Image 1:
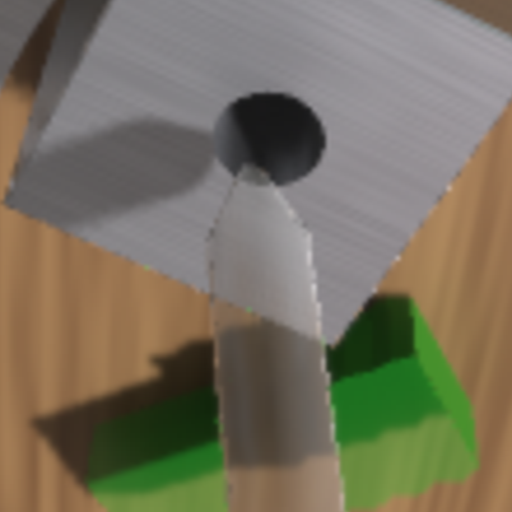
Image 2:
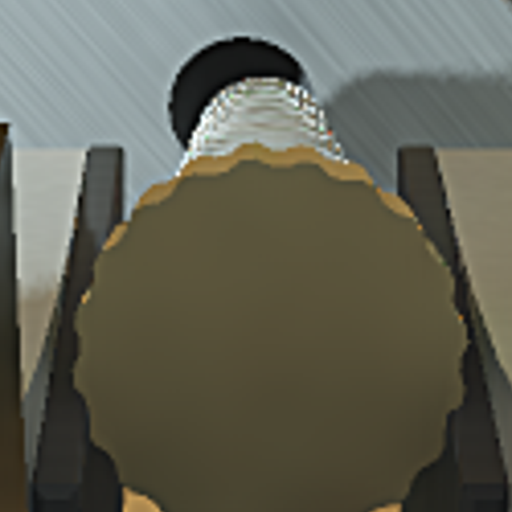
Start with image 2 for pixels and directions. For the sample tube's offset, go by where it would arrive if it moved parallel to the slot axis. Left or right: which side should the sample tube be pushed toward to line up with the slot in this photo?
left
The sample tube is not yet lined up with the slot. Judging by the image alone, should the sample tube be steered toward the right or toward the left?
Toward the left
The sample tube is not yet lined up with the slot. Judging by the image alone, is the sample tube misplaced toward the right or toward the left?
Toward the right
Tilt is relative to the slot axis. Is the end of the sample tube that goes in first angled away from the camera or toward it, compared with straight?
away
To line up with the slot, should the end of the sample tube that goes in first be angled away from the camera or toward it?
toward
